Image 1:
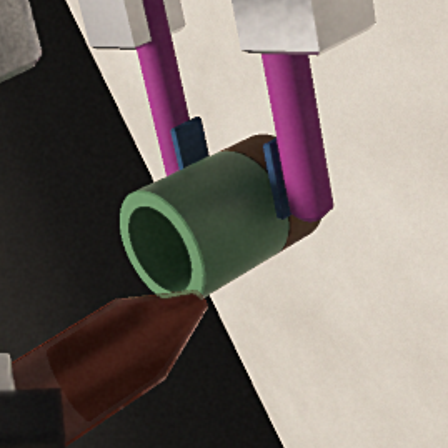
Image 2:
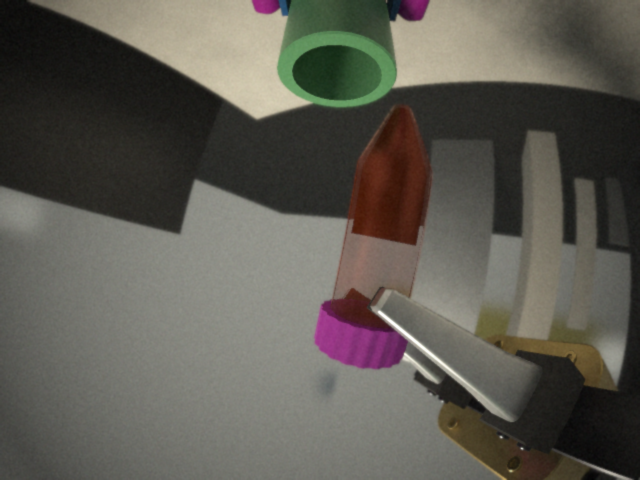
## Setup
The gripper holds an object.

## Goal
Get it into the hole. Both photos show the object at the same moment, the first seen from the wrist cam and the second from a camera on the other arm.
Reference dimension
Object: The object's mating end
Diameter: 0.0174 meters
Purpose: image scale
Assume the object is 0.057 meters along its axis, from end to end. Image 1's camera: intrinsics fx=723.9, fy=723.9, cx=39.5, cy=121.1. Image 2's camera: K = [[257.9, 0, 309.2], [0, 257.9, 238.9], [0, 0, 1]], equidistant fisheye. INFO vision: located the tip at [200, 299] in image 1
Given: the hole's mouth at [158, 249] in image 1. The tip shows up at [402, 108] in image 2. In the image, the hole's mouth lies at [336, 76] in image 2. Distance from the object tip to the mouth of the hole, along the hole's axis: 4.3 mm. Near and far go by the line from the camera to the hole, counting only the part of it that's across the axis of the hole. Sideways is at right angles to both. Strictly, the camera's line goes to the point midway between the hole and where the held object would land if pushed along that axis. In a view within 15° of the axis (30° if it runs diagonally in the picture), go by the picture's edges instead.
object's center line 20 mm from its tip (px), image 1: [119, 351]
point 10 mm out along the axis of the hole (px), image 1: [123, 268]
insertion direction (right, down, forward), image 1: [0.82, -0.31, 0.47]
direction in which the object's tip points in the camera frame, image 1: [0.84, -0.41, 0.34]
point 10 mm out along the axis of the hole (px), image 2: [335, 110]
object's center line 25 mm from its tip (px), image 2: [389, 209]
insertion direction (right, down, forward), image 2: [0.08, -0.99, 0.08]
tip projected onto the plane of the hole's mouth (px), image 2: [400, 94]
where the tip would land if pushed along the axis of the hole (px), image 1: [215, 290]

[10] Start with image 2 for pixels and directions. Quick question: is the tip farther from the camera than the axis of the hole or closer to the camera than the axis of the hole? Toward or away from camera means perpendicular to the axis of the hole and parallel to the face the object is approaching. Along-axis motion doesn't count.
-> farther

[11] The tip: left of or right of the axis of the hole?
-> right

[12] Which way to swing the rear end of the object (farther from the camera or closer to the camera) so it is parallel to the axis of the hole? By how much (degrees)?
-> 6 degrees closer

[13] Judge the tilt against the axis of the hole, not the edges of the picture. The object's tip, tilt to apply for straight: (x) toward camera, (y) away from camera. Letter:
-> y

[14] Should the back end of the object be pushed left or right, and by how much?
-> Right, 8°

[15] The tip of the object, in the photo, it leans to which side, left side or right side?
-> right

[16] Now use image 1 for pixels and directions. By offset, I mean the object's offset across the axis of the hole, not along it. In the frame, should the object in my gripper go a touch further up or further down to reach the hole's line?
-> up

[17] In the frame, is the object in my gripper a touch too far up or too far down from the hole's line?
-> down
